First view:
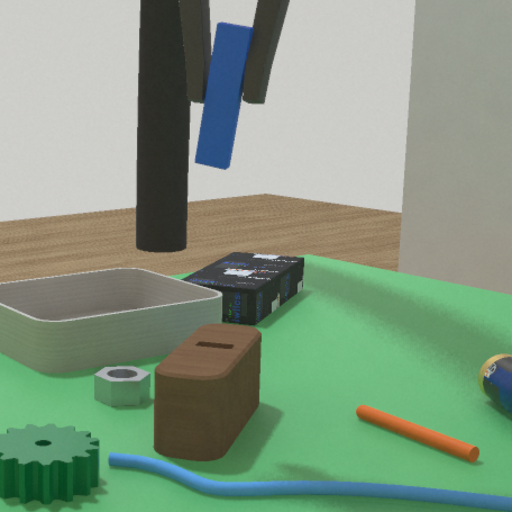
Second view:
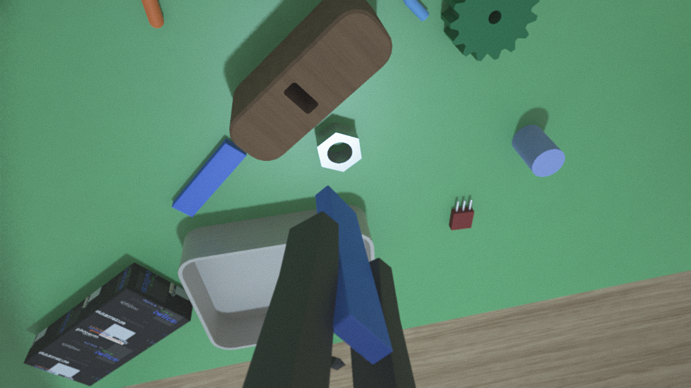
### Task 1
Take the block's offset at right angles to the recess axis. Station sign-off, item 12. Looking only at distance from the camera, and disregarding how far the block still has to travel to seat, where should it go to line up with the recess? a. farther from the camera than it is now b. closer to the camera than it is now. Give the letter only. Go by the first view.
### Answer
a

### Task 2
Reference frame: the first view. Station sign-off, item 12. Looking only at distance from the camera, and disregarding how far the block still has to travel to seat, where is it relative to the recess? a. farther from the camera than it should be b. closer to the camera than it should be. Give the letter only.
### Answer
b

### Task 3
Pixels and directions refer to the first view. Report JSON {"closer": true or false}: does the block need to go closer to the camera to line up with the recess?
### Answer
{"closer": false}

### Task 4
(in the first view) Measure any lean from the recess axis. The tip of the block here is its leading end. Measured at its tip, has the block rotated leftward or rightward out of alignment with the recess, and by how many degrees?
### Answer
Leftward, 8°

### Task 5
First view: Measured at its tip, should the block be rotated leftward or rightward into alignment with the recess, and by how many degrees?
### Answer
Rightward, 8°

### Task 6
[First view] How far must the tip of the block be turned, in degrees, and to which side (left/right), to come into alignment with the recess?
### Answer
8 degrees, right

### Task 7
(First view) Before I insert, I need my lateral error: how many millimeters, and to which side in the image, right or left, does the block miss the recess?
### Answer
3.4 mm, left

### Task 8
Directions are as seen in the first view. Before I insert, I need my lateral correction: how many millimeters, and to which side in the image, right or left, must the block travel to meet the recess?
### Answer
3.4 mm, right

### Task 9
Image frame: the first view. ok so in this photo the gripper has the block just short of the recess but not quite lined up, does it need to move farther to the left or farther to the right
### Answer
farther to the right

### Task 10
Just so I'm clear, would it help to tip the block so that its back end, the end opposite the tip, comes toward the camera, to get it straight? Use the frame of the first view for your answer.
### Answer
No

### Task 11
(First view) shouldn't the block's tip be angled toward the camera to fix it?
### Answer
yes
